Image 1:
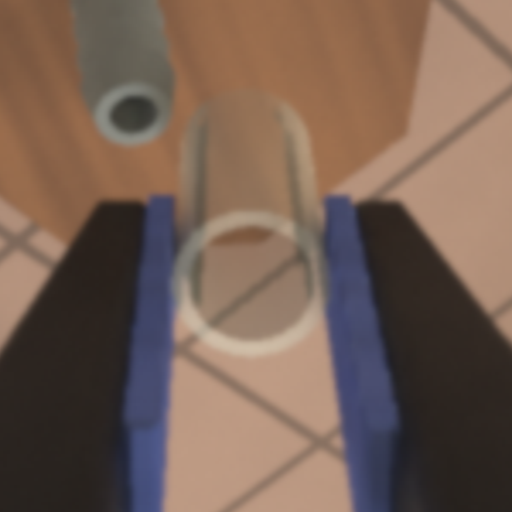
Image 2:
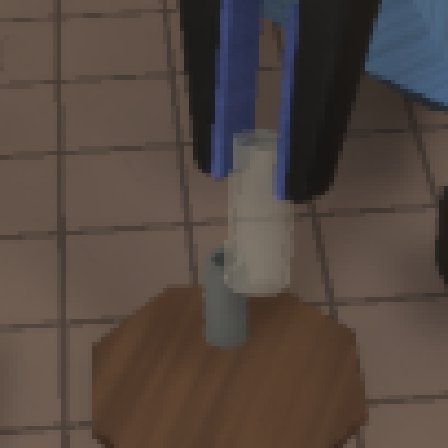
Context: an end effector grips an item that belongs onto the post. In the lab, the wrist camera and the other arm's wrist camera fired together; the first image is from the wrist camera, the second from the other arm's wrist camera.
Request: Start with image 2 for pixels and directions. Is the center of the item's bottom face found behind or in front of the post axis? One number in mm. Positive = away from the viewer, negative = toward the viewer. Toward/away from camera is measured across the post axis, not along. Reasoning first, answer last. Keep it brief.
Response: Image 2: leading end at [256, 283], post at [225, 259]
Image 1: leading end at [245, 148], post at [133, 114]
Let g be the gap along the axis, d the offset away from image 2's camera, and s the offset to the right in image 2
s ≈ 5.7 mm
In image 2 it looks -4.5 mm out along the axis: 0.74 g + 0.68 d - 0.01 s = -4.5
In image 1 it looks 4.8 mm out along the axis: 0.62 g - 0.67 d - 0.4 s = 4.8
Solving: g = 2.0 mm, d = -8.7 mm
Answer: -8.7
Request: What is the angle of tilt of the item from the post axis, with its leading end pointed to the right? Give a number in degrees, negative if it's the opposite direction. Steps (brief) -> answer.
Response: Leading end at [256, 283]
20 mm back along its center line: [264, 179]
If it were straight, that would be at [256, 198]
The difference has a component of 8.4 px to the right
At about 5.74 px/mm, that's 8.4 / 5.74 = 1.5 mm
Its back end leans asin(1.5 / 20) = 4° that way, so its leading end points to the left
Answer: -4
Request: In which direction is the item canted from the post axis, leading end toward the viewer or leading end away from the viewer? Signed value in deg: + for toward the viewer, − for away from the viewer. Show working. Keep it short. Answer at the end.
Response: Leading end at [256, 283]
20 mm back along its center line: [264, 179]
If it were straight, that would be at [256, 198]
The difference has a component of 25.1 px away from the viewer
At about 3.73 px/mm, that's 25.1 / 3.73 = 6.7 mm
Its back end leans asin(6.7 / 20) = 20° that way, so its leading end points toward the viewer
Answer: 20
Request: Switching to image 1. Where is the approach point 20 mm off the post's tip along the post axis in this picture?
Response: [160, 271]
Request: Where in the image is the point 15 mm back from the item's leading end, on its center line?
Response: [248, 216]
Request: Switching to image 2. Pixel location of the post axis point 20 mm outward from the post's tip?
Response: [223, 175]
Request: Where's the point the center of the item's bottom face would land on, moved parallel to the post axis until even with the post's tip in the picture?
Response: [256, 291]
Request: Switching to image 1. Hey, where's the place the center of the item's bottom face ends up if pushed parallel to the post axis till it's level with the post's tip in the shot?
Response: [241, 134]
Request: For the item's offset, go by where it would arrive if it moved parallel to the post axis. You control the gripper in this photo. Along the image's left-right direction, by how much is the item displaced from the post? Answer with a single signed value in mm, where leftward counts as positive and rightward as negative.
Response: -9.2 mm
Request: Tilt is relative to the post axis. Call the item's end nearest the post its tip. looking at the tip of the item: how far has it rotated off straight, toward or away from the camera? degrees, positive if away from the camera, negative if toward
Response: +19°
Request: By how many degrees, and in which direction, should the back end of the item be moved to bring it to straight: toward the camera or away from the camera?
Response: 19°, away from the camera
